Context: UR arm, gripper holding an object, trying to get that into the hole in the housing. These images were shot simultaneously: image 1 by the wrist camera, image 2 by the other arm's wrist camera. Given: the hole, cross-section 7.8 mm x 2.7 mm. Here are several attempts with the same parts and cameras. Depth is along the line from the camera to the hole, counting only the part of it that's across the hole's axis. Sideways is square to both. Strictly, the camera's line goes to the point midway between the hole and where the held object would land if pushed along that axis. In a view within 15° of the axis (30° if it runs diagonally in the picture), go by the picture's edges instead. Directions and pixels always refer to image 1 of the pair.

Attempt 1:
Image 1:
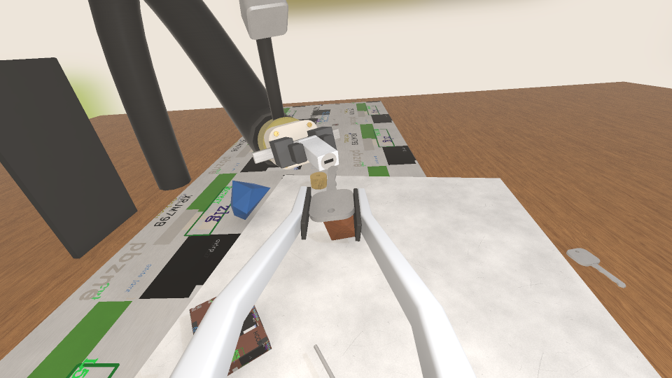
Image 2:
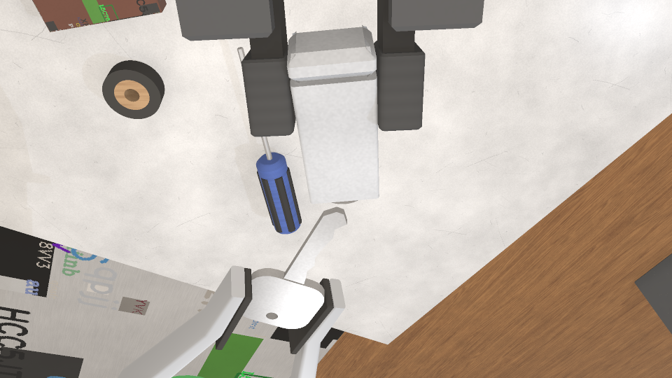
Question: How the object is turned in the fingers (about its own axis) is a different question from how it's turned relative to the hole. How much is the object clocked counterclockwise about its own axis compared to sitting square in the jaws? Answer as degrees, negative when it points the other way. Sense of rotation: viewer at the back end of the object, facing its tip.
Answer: 11
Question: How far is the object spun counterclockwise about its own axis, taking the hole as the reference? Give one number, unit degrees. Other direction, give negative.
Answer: 4
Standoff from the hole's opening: 9 mm

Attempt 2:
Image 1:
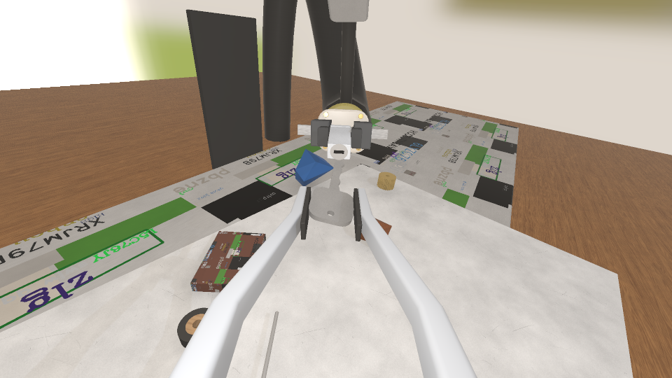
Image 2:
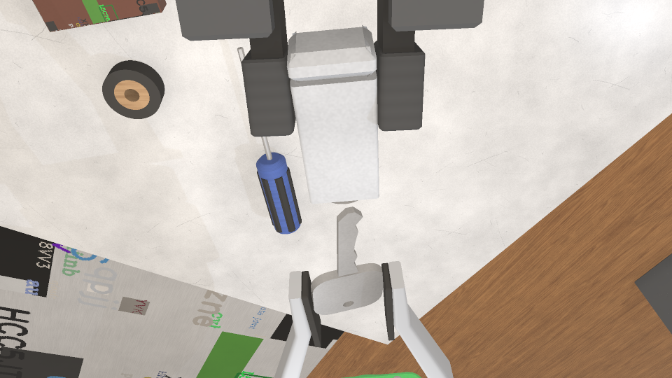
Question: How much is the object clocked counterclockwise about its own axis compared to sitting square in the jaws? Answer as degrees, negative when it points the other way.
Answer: -11
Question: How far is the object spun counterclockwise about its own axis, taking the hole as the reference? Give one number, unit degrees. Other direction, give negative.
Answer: -12
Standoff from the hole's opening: 12 mm

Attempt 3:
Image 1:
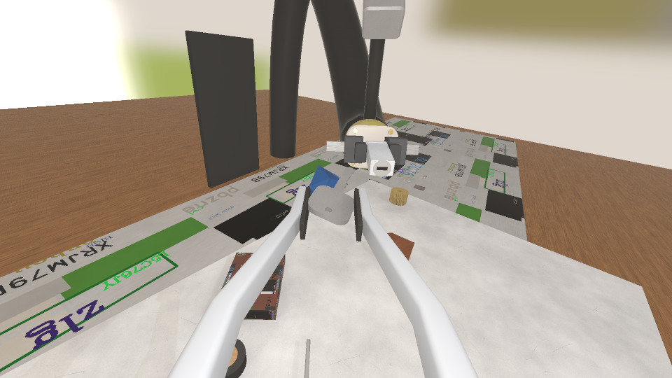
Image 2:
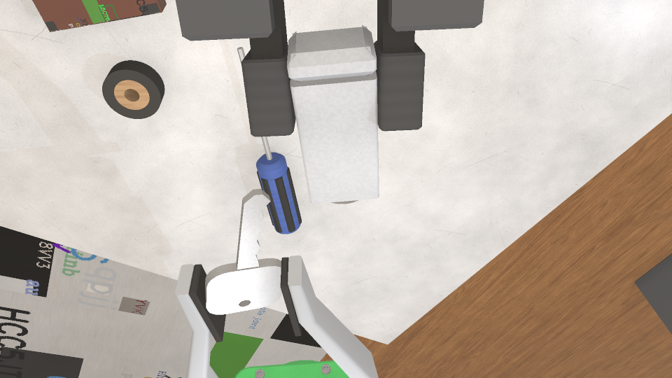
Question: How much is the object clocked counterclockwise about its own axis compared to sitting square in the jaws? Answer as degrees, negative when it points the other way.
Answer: -16
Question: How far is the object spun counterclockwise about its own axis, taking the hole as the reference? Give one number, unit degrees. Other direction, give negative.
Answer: -16
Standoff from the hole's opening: 1 mm
